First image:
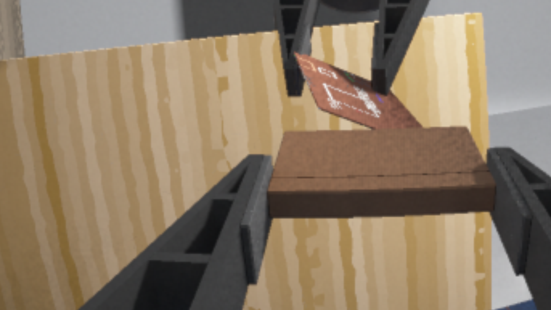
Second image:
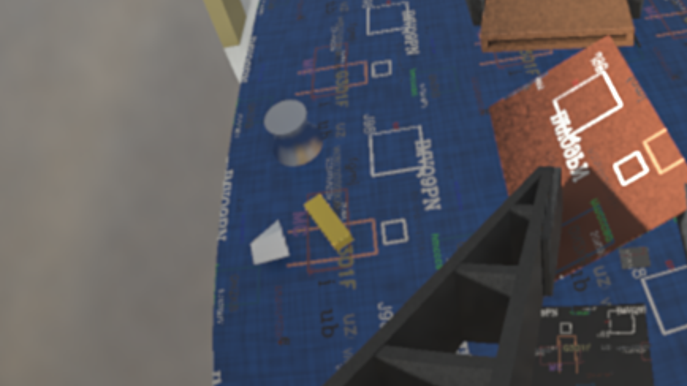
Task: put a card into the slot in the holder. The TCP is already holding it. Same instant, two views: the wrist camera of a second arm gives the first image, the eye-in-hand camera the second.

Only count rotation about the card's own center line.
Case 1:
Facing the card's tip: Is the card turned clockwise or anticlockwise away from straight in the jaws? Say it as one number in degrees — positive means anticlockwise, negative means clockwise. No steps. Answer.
-27
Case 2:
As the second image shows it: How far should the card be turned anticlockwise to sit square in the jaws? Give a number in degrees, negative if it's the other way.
-27
